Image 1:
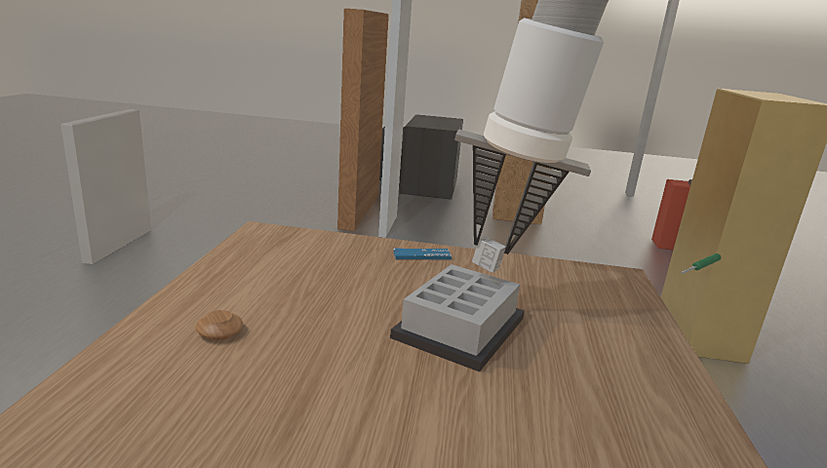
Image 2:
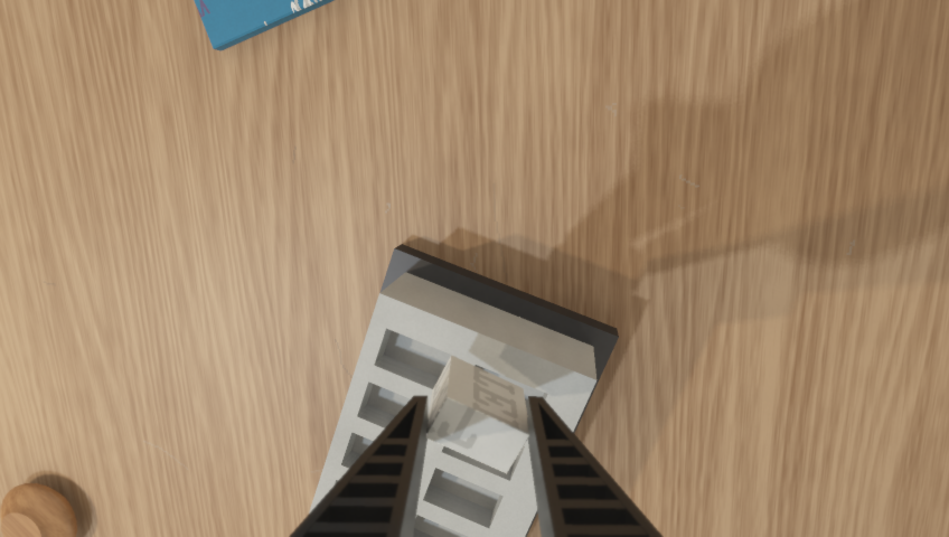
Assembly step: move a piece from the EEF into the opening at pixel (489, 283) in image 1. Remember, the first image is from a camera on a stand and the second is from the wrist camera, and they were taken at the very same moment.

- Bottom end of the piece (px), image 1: [485, 265]
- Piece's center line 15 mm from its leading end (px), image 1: [489, 252]
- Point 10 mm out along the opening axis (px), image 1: [490, 274]
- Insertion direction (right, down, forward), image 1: [-0.07, 0.93, 0.36]
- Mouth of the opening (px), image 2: [503, 397]
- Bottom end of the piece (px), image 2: [477, 389]
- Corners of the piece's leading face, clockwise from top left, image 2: [451, 354], [523, 387], [503, 422], [432, 390]
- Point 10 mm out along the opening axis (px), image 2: [500, 412]
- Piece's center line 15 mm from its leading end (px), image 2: [477, 415]
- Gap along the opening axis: 0.0140 m
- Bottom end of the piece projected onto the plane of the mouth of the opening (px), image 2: [484, 370]
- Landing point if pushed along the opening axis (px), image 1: [483, 278]
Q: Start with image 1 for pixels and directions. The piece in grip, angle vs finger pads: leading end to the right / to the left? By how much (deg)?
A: 0 degrees
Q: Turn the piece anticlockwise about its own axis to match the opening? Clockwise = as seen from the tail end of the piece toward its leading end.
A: Yes
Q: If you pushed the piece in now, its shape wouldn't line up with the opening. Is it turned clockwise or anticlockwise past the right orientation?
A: It's turned clockwise past it.
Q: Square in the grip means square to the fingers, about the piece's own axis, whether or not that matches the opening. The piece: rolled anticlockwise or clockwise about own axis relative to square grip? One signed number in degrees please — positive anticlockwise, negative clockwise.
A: -26
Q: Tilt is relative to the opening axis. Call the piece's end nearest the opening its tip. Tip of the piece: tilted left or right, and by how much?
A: Left by 9°
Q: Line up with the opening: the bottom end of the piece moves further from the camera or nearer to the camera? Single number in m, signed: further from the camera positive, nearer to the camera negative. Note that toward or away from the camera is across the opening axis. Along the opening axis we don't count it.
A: -0.0089
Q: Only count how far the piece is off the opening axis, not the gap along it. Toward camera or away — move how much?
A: 8.9 mm toward the camera.
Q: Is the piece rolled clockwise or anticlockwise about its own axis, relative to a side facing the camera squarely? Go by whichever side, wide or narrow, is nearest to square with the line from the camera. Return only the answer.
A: Clockwise
